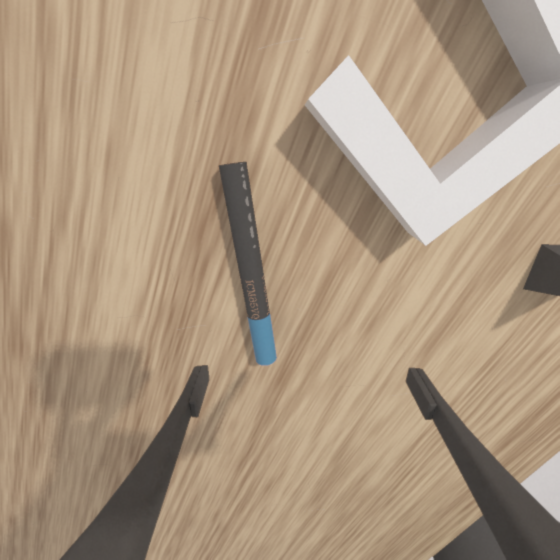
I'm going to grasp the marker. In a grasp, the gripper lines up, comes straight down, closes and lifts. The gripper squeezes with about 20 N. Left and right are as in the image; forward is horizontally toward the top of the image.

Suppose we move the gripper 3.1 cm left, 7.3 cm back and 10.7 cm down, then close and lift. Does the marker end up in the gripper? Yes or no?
Yes

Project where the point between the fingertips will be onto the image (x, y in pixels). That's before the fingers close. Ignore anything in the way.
(252, 347)

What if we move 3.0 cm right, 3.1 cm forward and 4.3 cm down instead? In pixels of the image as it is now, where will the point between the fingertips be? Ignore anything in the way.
(372, 245)

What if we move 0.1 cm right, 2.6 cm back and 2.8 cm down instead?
(303, 374)

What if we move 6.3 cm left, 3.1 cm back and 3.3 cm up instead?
(93, 536)

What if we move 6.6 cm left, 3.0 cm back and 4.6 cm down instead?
(171, 355)

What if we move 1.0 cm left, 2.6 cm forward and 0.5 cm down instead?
(277, 298)

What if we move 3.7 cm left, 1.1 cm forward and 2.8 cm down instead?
(212, 302)

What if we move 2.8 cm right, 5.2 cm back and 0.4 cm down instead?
(367, 461)

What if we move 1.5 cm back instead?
(306, 403)
